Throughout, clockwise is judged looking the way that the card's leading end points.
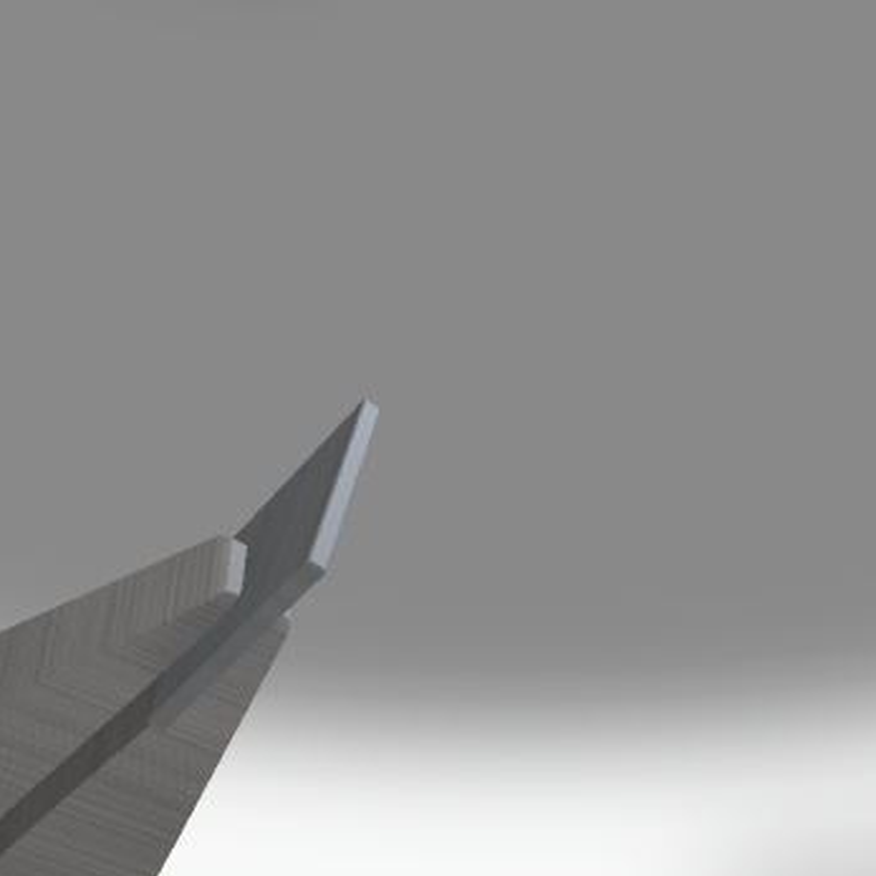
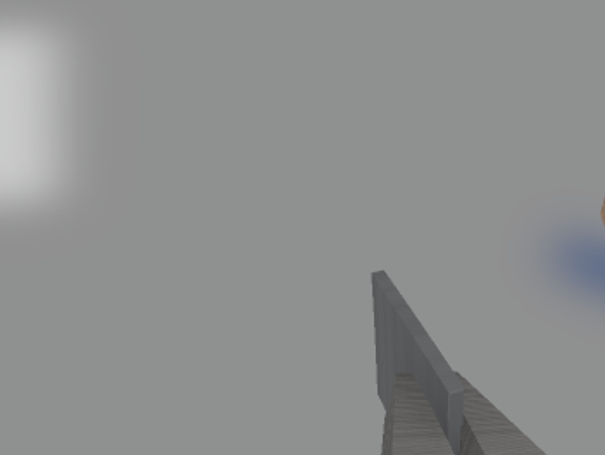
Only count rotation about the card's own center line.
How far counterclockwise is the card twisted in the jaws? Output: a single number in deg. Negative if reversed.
13
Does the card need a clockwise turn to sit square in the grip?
Yes
